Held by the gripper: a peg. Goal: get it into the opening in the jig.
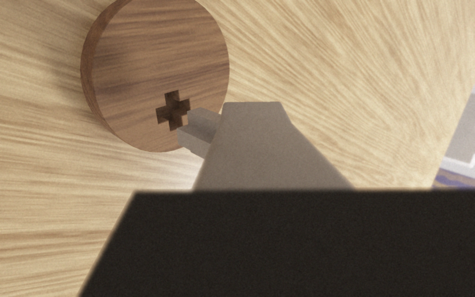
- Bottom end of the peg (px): (195, 129)
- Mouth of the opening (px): (174, 110)
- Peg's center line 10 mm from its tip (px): (209, 136)
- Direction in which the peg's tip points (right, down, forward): [-0.71, -0.31, 0.63]
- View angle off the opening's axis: 37 degrees
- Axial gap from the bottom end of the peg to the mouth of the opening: 25.2 mm
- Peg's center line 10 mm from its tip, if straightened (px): (209, 136)
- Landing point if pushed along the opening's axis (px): (165, 116)

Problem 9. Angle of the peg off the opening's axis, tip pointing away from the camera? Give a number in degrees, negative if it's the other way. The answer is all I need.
-1

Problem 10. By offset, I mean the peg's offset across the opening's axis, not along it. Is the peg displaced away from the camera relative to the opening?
No

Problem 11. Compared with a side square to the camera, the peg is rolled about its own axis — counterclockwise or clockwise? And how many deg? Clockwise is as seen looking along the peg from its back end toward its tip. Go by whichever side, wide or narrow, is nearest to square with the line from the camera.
35 degrees counterclockwise
